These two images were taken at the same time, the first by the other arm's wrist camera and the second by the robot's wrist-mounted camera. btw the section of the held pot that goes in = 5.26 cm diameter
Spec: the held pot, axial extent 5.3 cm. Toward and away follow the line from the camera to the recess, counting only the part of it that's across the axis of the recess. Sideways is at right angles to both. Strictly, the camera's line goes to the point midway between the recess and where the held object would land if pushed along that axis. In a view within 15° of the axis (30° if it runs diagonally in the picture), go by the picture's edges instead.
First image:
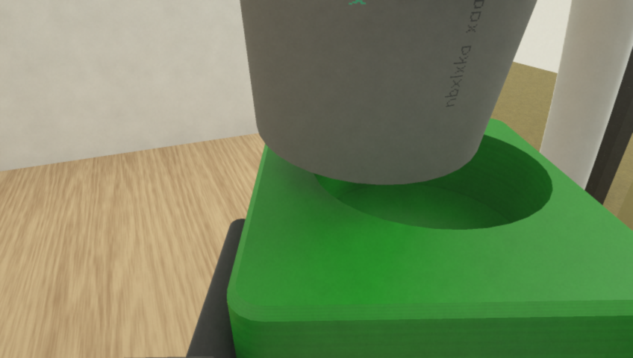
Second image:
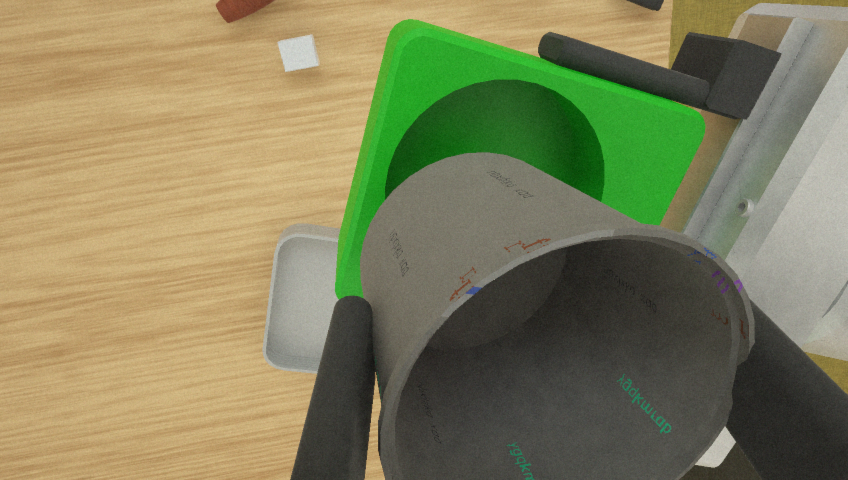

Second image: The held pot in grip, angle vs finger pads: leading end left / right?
Left
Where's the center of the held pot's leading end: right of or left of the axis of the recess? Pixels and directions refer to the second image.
Left
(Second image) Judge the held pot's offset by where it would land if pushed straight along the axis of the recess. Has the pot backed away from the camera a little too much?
Yes
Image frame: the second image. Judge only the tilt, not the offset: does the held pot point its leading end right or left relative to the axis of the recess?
Left
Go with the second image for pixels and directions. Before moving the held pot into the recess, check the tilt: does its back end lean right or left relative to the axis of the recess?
Right
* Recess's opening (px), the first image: (425, 163)
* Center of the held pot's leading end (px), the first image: (366, 119)
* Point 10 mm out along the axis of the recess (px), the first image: (430, 124)
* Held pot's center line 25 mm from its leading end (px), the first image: (378, 10)
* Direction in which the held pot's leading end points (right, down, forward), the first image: [-0.03, 0.81, 0.59]
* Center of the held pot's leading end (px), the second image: (469, 259)
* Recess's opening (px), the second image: (496, 194)
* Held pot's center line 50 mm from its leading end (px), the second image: (570, 400)
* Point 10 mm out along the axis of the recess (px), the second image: (506, 209)
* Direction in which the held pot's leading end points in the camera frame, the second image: [-0.25, -0.42, 0.88]
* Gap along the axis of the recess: 9.8 mm
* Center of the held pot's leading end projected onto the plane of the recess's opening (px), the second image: (462, 241)
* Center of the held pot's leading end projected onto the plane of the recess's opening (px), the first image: (364, 156)
